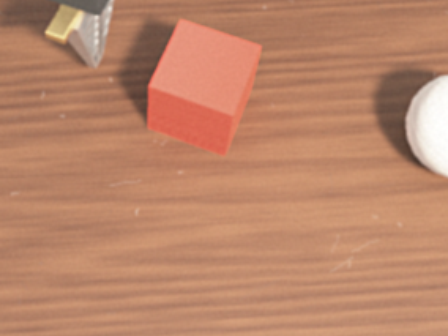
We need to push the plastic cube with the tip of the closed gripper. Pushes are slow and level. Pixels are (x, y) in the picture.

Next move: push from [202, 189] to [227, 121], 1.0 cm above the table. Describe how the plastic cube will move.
It slides, and turns counterclockwise by about 40° (seen from above).
